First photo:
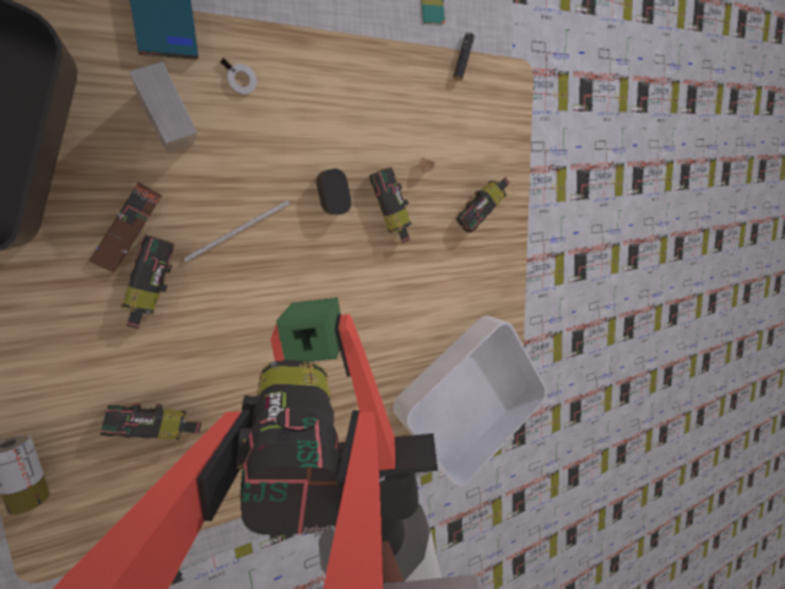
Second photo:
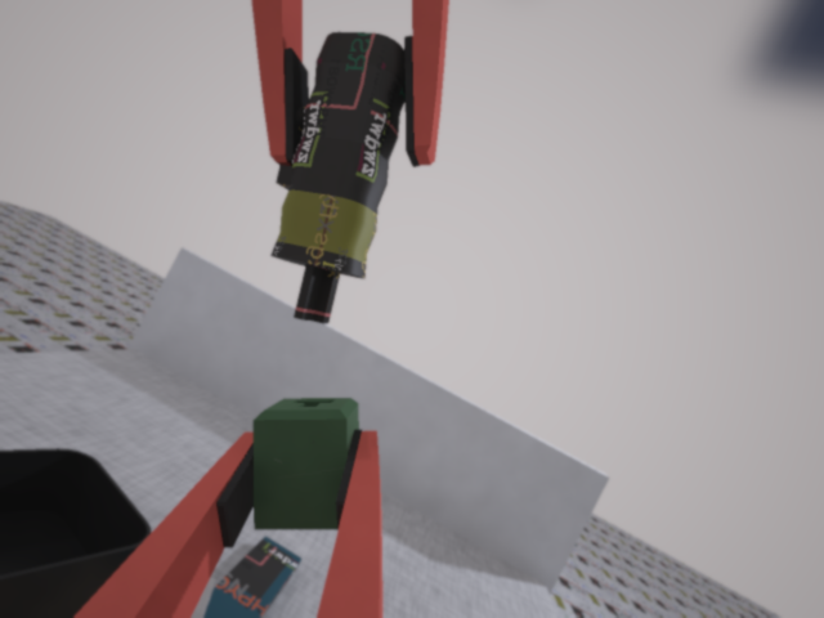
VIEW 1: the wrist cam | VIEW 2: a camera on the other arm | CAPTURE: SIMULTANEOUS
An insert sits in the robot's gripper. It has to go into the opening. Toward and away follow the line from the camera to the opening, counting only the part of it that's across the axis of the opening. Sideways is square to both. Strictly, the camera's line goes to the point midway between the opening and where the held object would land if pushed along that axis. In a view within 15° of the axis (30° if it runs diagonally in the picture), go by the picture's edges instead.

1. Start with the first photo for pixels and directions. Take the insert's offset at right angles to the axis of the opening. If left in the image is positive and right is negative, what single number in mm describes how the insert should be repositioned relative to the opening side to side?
+1.7 mm

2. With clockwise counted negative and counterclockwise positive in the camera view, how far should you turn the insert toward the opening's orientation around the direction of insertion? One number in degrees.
+17°

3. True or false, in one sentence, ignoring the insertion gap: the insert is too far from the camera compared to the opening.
True, it is too far from the camera.

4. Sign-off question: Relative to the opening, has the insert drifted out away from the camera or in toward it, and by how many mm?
Out away from the camera, 2.8 mm

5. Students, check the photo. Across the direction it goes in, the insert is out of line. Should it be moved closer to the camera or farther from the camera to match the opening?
Closer

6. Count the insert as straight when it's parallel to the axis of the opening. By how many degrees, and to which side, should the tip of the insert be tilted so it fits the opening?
11° to the right

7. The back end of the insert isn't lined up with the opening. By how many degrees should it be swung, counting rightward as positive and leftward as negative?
-11°

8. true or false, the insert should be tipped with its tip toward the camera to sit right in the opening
true

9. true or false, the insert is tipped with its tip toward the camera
false
